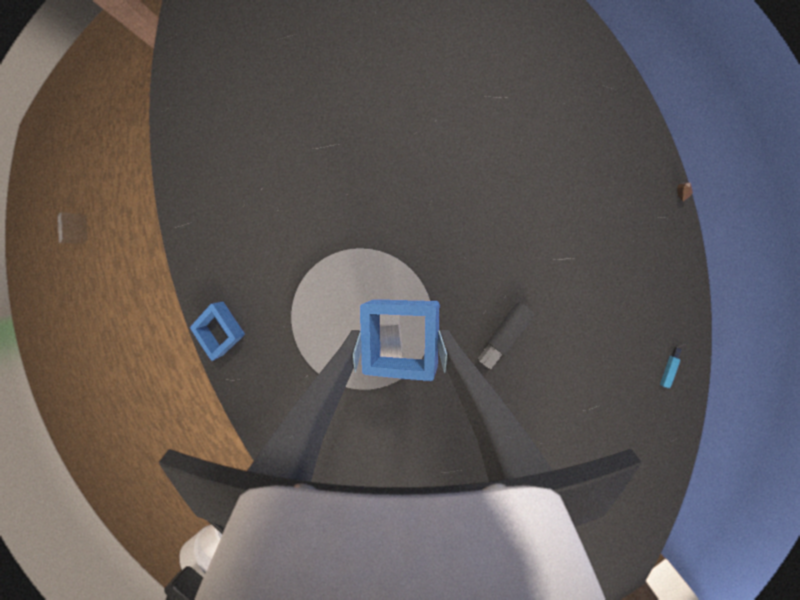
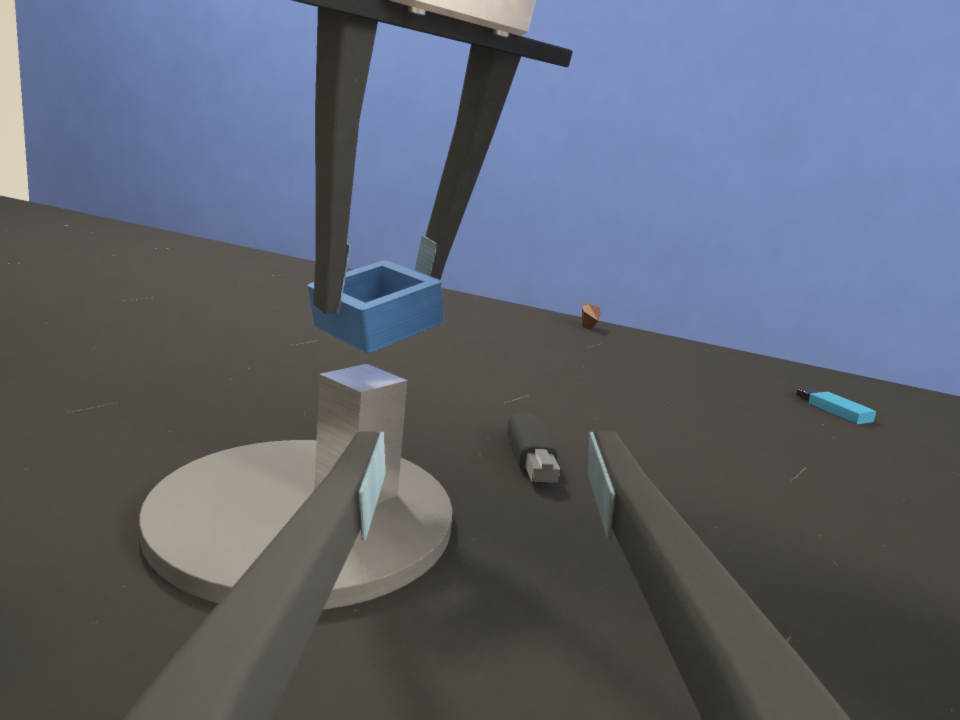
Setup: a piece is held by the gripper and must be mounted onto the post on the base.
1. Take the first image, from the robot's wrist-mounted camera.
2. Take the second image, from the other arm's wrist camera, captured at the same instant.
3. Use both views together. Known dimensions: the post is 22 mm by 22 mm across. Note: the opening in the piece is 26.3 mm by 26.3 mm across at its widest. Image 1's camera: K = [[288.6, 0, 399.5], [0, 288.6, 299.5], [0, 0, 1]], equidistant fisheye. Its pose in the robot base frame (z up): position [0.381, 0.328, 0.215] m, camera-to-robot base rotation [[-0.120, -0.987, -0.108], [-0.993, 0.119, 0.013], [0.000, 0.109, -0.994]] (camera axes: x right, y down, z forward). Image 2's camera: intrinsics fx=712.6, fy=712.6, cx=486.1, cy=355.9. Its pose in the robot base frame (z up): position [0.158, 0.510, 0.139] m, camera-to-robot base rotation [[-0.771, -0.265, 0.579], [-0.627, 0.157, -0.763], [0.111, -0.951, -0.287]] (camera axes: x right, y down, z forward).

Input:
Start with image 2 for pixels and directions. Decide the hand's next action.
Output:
Swing the piece's rear end 9.7 degrees right and 9.2 degrees away from the camera, pivoting on its leading end. Roll it 6.9 degrees counterclockwise, as seen from its rear end. Move the piece 0.42 cm left and 1.60 cm towards the camera. Then push it straight on.
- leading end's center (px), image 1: [404, 334]
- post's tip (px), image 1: [381, 345]
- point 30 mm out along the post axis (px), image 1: [377, 361]
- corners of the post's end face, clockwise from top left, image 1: [360, 329], [398, 324], [402, 361], [365, 365]
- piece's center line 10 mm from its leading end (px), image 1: [399, 339]
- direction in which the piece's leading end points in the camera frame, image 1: [0.23, -0.13, 0.96]
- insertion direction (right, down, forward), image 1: [0.00, -0.11, 0.99]
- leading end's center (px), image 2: [379, 324]
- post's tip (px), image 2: [363, 377]
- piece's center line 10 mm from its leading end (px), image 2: [376, 299]
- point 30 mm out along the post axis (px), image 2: [369, 295]
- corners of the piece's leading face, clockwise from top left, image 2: [312, 325], [388, 298], [446, 322], [367, 354]
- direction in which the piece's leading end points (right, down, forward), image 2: [0.04, 0.89, 0.45]
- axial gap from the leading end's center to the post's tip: 1.57 cm
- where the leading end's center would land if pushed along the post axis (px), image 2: [376, 364]
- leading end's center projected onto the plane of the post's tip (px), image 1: [403, 327]
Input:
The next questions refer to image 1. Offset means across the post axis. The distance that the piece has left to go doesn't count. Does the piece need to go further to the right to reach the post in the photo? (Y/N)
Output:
N
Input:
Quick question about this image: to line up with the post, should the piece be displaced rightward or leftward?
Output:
It should be displaced leftward.
